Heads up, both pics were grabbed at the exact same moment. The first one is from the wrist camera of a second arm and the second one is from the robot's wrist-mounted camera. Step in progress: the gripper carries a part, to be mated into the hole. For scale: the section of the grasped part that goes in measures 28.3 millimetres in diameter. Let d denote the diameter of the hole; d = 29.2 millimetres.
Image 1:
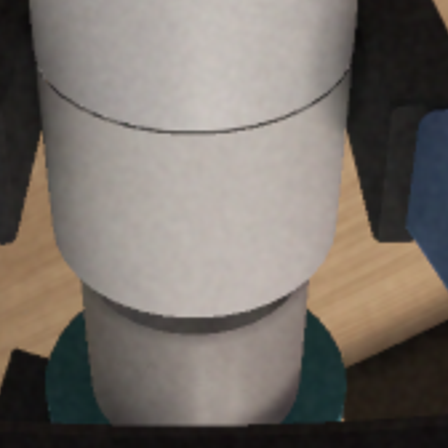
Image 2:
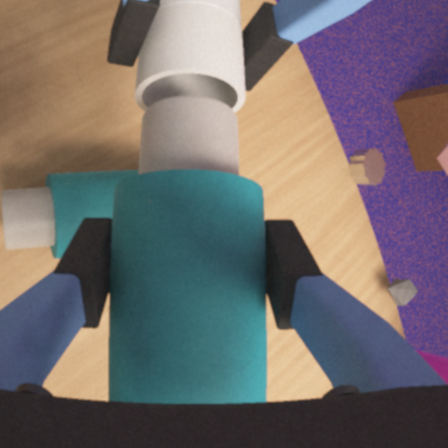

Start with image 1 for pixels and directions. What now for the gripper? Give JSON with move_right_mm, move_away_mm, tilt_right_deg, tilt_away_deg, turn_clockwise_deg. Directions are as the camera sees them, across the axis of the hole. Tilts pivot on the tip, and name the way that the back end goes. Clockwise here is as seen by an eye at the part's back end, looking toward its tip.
{"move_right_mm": 0.0, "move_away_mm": 0.0, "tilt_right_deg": 0, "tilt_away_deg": 0, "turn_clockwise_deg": 0}

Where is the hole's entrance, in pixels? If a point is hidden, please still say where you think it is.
[194, 214]

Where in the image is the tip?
[194, 253]

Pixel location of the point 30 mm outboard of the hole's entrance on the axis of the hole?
[195, 374]

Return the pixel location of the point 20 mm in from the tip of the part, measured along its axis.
[195, 358]

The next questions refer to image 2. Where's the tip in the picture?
[189, 118]

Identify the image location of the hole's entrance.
[190, 99]

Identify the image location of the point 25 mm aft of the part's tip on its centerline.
[188, 199]

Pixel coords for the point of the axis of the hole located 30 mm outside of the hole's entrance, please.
[188, 194]

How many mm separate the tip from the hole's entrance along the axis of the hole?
6.5 mm

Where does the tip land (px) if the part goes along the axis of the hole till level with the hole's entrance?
[190, 99]

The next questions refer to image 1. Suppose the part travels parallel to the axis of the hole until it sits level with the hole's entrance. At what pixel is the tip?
[194, 214]
